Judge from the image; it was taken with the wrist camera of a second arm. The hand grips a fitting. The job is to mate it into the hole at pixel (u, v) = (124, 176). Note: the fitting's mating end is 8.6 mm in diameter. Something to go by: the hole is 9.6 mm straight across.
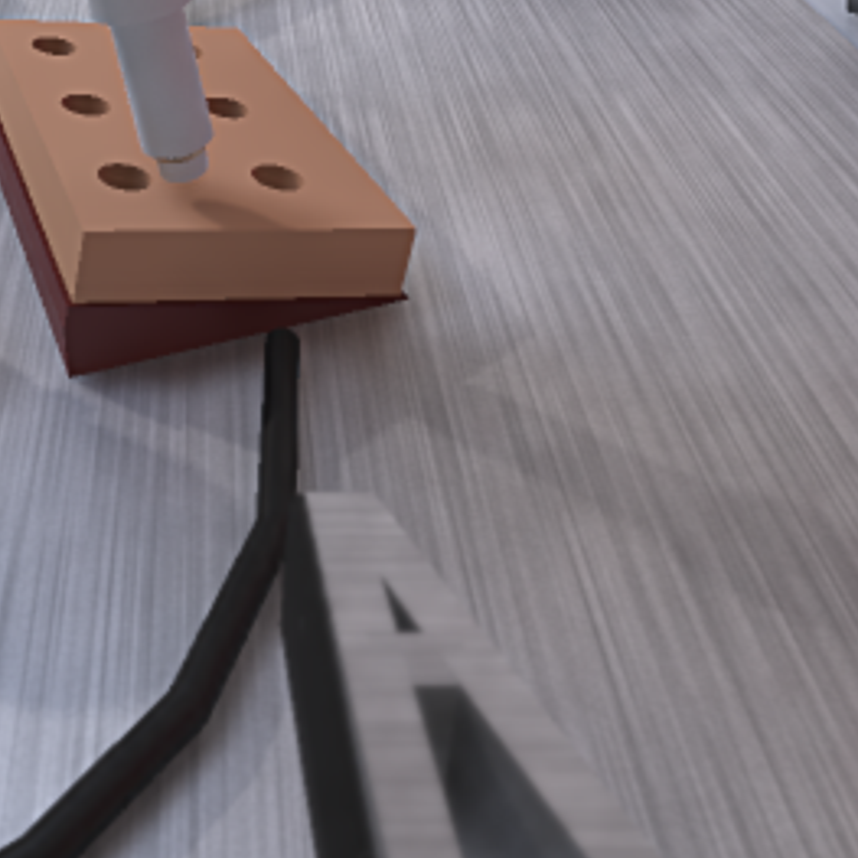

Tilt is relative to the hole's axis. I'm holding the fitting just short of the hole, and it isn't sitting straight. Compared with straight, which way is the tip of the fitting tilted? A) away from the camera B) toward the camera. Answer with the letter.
A
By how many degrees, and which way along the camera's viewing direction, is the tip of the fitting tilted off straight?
4° away from the camera
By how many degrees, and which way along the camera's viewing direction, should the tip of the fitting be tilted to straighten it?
4° toward the camera
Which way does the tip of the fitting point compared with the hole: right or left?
Right
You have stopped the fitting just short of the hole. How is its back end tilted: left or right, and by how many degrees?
Left, 21°
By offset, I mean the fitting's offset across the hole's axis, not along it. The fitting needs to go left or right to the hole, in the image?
Left
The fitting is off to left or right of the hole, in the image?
Right
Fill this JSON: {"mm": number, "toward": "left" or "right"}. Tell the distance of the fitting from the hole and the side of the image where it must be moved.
{"mm": 9.8, "toward": "left"}
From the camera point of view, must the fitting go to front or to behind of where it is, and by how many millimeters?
To behind, 2.2 mm
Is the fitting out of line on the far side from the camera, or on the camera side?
On the camera side, 2.2 mm.
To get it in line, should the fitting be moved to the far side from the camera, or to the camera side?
To the far side from the camera, 2.2 mm.
